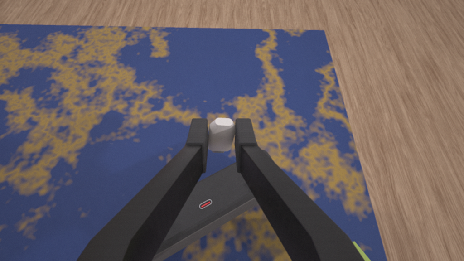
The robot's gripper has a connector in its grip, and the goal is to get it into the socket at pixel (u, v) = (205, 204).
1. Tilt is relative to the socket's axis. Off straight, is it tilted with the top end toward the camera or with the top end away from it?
Top away
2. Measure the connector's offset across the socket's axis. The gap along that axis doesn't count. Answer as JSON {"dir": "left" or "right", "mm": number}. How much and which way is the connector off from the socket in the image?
{"dir": "right", "mm": 15.5}
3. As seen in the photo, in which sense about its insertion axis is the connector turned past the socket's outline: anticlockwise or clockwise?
clockwise
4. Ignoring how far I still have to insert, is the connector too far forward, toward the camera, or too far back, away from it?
It's too far back.
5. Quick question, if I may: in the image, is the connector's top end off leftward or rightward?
It is off 8° rightward.
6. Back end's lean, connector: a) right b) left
a
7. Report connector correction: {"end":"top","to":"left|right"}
{"end":"top","to":"left"}
